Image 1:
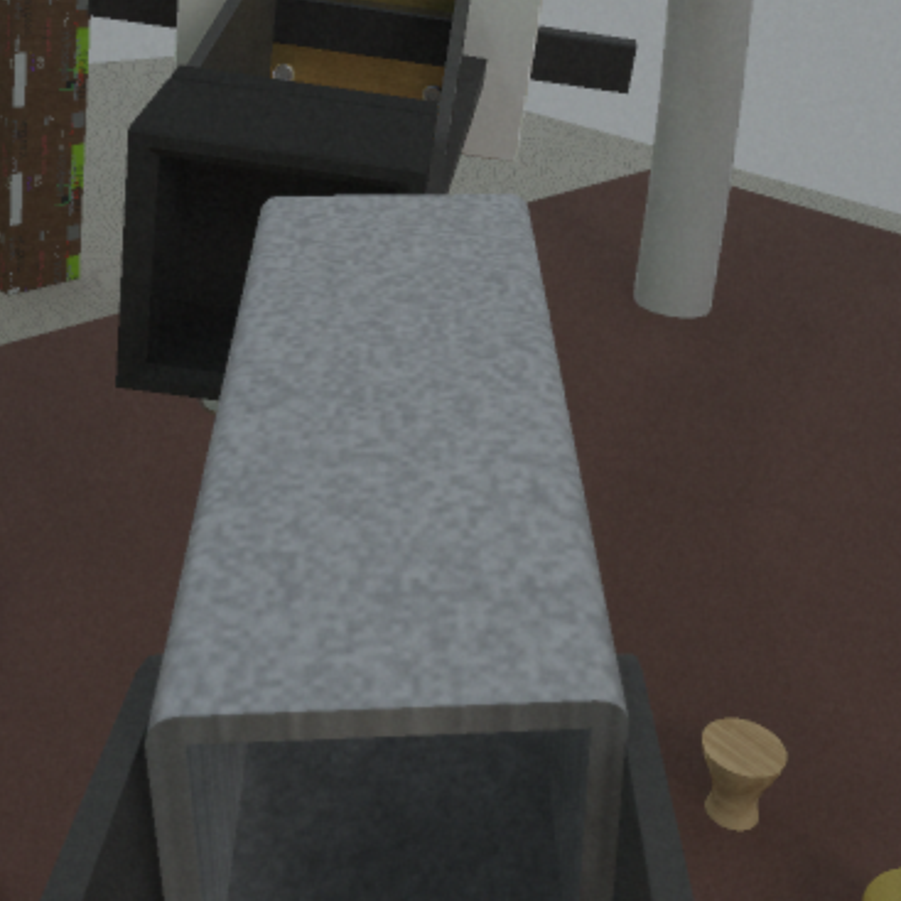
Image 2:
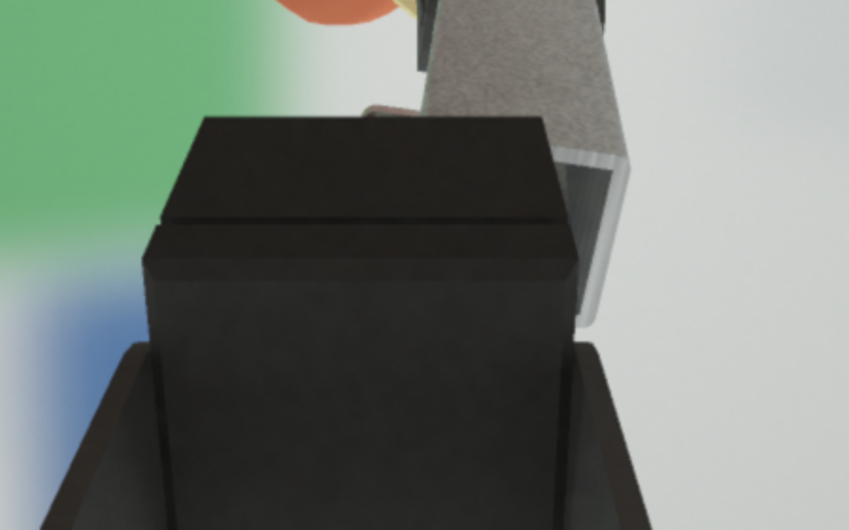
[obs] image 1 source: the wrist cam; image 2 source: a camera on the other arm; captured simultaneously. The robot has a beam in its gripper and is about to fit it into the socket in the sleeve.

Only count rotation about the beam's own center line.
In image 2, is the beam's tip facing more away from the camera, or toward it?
Toward
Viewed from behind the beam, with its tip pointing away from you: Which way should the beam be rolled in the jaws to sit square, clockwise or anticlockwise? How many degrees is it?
0°
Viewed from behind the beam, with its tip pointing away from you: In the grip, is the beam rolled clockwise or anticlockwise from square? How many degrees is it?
0°
